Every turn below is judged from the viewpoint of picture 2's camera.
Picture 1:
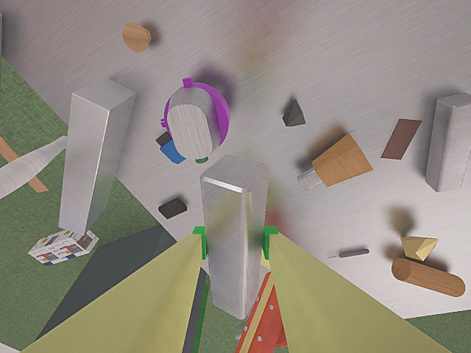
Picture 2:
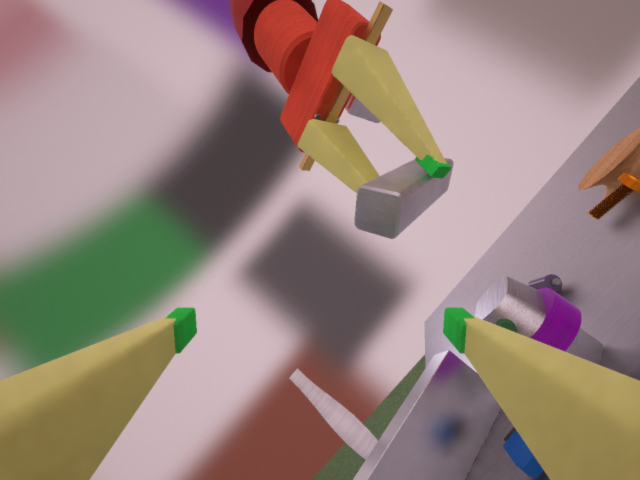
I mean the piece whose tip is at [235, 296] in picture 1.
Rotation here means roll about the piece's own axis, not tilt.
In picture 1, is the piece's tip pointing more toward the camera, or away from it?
Away
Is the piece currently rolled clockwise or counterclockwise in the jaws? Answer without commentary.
Counterclockwise
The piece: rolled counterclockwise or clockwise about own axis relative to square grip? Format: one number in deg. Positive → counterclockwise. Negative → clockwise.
+29
